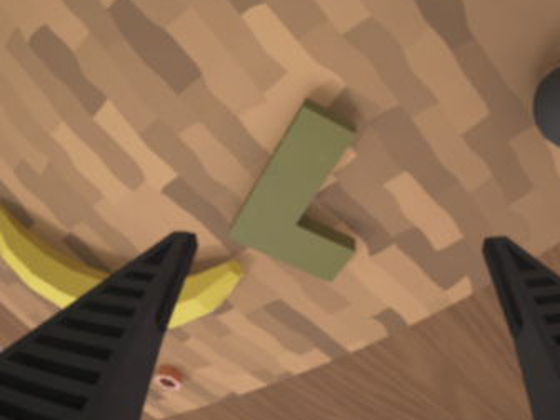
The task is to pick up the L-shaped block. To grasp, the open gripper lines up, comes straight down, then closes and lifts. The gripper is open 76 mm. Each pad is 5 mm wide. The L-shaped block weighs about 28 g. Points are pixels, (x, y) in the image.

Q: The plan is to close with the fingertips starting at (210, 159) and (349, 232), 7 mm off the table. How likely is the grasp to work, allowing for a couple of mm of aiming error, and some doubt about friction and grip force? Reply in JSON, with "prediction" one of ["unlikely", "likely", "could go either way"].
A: {"prediction": "likely"}
